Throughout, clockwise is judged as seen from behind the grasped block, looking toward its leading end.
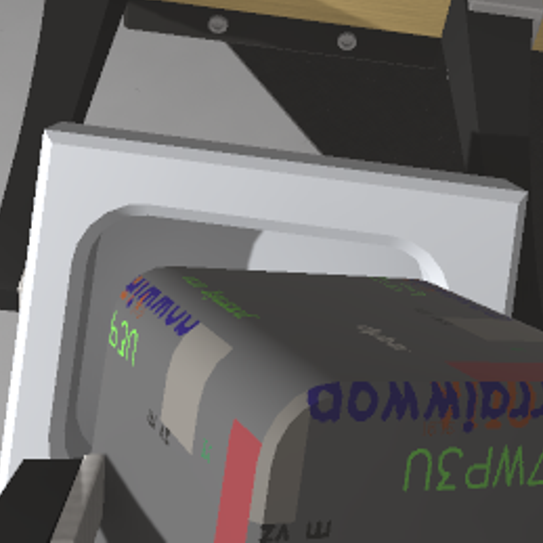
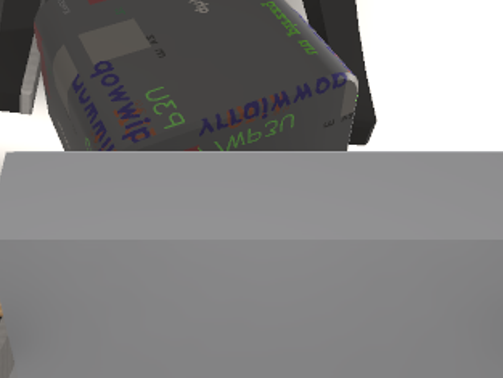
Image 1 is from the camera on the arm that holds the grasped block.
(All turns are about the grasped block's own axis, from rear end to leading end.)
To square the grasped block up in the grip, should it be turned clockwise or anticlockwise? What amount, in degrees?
Anticlockwise, 9 degrees
